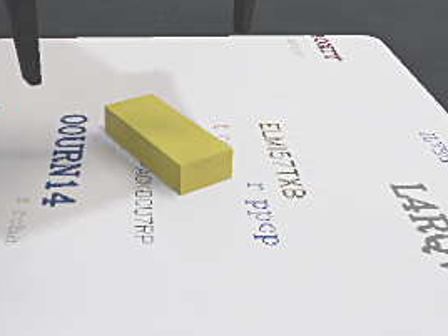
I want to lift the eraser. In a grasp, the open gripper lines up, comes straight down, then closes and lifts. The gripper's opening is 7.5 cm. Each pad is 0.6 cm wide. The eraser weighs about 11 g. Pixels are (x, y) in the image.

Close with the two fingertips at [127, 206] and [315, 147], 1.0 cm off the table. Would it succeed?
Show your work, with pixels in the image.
Way in: clear.
Between the pads: nothing. They close 0.7 cm to the side of it.
Answer: No
